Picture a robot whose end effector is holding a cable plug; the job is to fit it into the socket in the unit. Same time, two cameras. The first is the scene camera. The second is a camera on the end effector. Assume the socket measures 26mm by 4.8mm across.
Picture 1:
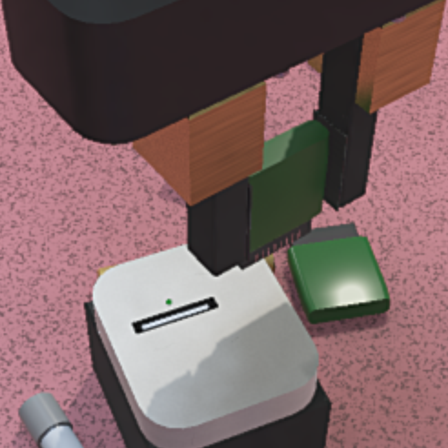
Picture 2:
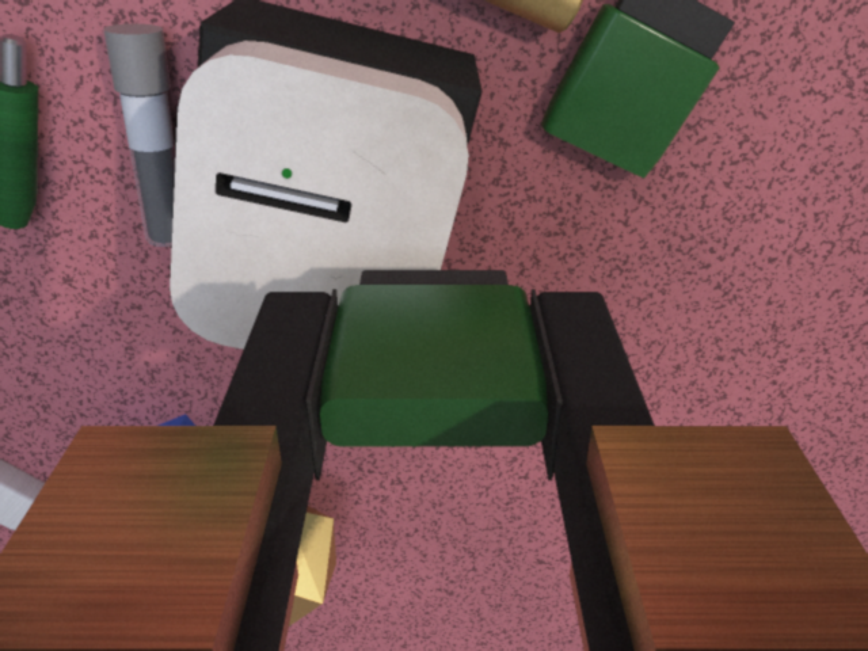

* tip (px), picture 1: [272, 247]
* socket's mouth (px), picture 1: [175, 315]
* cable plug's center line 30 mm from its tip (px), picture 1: [277, 172]
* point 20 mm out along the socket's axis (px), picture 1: [173, 270]
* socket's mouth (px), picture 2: [283, 198]
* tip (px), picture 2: [434, 279]
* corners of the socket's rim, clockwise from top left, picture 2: [216, 171], [352, 201], [348, 223], [214, 194]
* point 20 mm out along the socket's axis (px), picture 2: [262, 244]
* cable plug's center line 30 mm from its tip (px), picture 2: [434, 382]
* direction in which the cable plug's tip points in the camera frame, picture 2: [0.00, -0.54, 0.84]
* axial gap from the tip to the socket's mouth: 18.0 mm
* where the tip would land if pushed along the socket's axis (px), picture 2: [434, 236]
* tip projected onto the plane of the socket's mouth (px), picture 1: [270, 287]

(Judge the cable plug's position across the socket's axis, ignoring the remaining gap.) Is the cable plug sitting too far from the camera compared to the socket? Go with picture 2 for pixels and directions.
Yes

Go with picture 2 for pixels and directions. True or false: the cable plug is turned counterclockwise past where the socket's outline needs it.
True

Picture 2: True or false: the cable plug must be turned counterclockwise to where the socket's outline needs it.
False

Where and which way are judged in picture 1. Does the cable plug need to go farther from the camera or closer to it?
Closer to the camera, by 11.1 mm.

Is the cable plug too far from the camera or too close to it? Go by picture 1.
Too far from the camera, by 11.1 mm.

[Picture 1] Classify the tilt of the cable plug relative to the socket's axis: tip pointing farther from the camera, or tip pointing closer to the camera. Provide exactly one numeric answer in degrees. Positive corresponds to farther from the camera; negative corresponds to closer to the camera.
0
